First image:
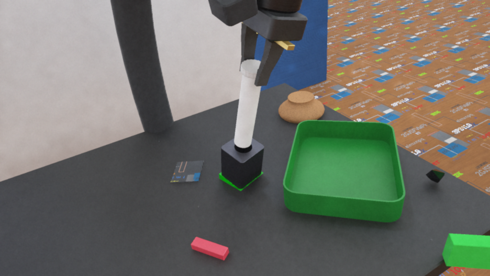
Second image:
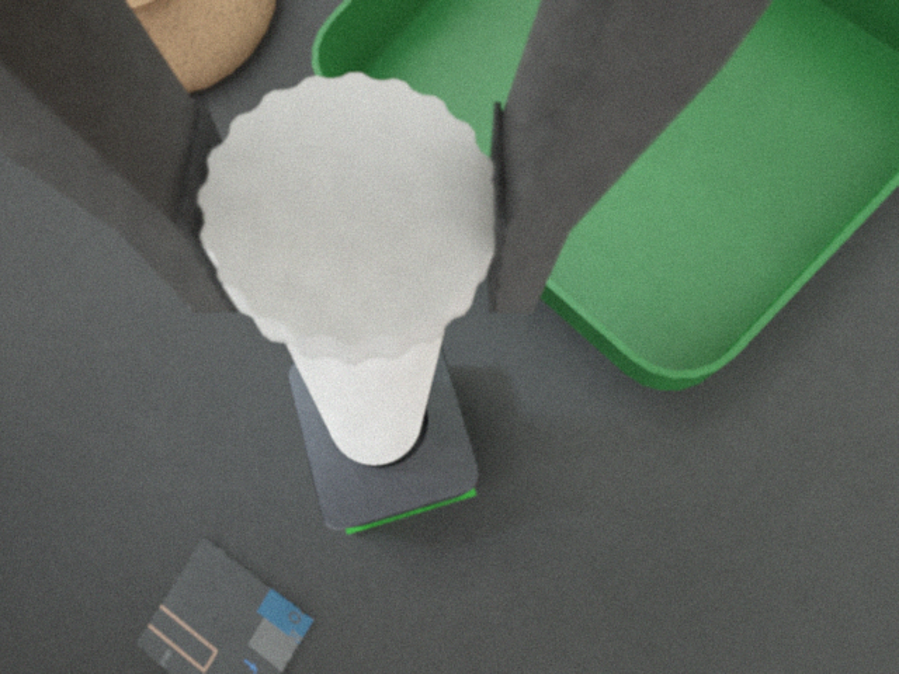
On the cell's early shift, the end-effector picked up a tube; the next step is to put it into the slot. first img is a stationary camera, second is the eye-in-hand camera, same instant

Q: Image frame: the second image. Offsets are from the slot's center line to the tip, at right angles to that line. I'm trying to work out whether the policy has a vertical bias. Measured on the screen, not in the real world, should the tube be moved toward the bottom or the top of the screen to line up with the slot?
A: Top
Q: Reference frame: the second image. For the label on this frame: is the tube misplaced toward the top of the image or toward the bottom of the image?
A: Bottom
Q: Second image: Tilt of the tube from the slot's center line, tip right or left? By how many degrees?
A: Left, 3°
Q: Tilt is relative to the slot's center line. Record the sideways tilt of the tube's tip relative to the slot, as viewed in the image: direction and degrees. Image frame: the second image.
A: Left, 3°
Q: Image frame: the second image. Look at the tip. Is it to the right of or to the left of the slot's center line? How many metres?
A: Left, 0.0013 m
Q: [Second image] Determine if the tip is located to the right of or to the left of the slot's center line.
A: Left
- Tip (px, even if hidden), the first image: (242, 142)
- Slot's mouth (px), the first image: (243, 146)
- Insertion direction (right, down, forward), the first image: [-0.04, 0.74, 0.67]
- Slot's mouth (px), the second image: (382, 420)
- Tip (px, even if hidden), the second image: (375, 419)
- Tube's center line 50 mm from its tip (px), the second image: (371, 380)
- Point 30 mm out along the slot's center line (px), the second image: (374, 405)
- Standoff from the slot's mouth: 0.0093 m
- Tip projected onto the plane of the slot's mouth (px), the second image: (377, 423)
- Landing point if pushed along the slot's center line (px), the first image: (242, 146)
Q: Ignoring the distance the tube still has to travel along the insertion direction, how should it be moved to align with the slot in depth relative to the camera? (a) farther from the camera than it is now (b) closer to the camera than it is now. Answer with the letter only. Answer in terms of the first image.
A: b
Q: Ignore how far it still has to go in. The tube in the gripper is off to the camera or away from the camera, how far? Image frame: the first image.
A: Away from the camera, 0.7 mm.
